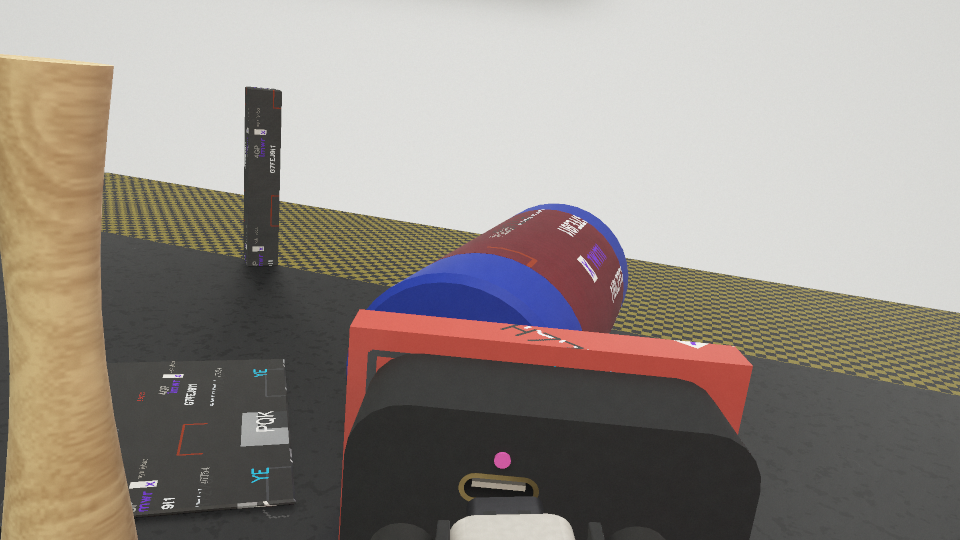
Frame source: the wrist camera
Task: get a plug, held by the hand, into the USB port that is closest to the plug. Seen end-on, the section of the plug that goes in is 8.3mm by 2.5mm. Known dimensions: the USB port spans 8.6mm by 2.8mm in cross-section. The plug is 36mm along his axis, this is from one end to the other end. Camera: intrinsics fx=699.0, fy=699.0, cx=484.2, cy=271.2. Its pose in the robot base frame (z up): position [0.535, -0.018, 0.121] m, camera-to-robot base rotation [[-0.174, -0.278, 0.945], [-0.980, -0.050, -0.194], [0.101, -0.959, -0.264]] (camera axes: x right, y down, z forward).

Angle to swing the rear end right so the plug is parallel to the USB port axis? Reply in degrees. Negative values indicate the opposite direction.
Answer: -3.4
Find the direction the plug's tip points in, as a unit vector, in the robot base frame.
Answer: [0.99, -0.12, 0.00]
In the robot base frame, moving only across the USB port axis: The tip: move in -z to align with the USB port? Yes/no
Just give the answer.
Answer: Yes
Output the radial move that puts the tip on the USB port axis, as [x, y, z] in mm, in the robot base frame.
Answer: [0.0, 0.1, -3.6]
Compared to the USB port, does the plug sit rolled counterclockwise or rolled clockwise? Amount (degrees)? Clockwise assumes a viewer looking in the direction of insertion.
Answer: Counterclockwise, 5.1°
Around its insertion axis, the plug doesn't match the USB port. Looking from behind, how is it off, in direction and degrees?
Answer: Counter-clockwise by 5.1°
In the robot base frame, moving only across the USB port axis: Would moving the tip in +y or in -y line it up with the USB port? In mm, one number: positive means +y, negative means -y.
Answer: 0
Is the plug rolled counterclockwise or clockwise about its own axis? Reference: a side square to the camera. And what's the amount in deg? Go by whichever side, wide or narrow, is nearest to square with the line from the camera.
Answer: Clockwise, 7.9°
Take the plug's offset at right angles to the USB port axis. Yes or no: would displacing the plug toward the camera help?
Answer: No
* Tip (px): (504, 505)
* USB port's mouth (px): (498, 489)
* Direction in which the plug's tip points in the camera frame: [-0.05, -0.27, 0.96]
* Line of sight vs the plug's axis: 34.2°
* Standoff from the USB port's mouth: 9 mm
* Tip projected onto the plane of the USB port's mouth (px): (503, 464)
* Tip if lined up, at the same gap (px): (499, 533)
